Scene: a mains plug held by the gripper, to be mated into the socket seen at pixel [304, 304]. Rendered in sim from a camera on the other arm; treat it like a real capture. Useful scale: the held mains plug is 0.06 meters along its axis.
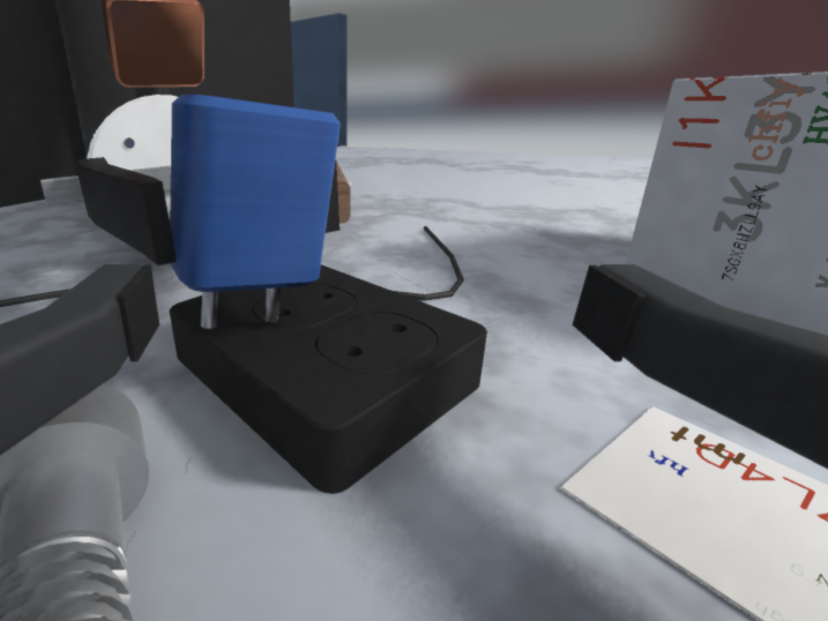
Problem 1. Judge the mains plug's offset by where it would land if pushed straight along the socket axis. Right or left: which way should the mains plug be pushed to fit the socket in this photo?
It should be pushed to the right.
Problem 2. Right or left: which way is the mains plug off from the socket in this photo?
It's off to the left.
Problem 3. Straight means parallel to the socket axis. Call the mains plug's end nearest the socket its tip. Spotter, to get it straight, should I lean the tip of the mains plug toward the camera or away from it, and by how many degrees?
Away from the camera, 2°
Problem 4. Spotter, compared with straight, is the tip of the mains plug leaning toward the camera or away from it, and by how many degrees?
Toward the camera, 2°
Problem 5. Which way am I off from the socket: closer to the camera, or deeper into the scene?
Closer to the camera.
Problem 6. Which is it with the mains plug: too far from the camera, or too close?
Too close to the camera, 17.9 mm.
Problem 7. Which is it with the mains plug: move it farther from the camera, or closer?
Move it farther from the camera, 17.9 mm.
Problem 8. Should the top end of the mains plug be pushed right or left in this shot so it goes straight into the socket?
Left.
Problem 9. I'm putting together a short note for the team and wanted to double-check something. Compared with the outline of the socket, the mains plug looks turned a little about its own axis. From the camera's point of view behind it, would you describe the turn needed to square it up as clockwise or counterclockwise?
Counterclockwise
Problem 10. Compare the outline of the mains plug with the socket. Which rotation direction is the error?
Clockwise
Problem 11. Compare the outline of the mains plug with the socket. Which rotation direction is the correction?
Counterclockwise
